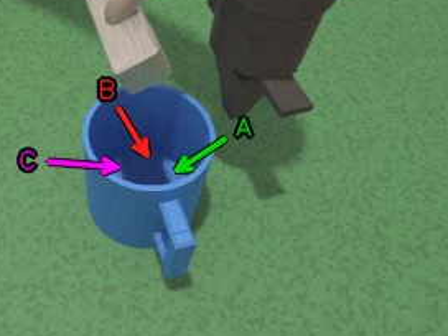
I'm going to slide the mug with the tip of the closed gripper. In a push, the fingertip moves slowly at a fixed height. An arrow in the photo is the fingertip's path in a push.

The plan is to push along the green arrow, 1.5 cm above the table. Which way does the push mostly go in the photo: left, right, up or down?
left

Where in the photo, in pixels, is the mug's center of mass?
(146, 178)

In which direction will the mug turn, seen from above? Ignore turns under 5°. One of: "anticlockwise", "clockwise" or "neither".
neither
